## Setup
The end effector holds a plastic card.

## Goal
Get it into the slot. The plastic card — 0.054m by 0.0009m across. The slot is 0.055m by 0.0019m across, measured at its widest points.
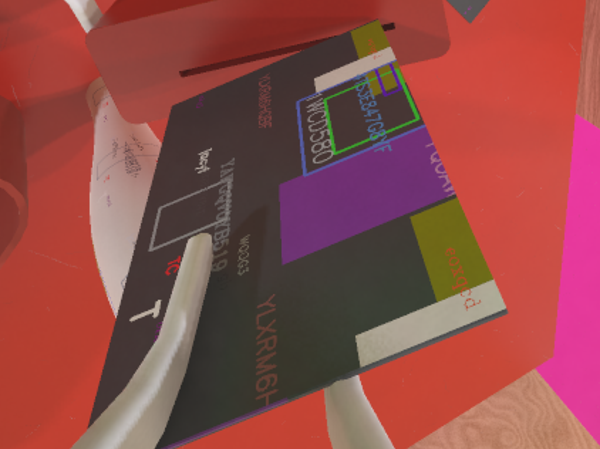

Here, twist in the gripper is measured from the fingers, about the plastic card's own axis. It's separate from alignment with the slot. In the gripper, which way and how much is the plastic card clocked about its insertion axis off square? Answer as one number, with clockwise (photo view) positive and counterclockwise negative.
-25°

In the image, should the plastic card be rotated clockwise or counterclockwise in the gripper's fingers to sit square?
clockwise

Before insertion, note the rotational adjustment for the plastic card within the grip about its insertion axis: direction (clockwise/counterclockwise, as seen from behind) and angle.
Clockwise, 25°

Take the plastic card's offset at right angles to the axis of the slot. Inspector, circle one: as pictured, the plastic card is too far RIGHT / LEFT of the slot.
Left

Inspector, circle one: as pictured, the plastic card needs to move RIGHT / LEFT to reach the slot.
Right

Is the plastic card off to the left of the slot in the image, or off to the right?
It's off to the left.

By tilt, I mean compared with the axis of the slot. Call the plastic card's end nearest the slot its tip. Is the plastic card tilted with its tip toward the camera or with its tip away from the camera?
It's tilted 3° with its tip away from the camera.

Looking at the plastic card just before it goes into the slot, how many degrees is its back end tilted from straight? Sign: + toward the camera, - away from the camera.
+3°

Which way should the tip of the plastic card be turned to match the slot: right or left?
Right

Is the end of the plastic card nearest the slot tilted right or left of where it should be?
left

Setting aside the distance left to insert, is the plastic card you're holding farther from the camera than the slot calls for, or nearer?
Farther

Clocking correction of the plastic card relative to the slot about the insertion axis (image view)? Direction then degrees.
CW 8 deg

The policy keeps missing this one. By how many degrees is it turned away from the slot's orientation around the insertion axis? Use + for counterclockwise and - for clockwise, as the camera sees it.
8°

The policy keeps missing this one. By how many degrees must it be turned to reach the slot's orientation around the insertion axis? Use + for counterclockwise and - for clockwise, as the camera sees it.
-8°
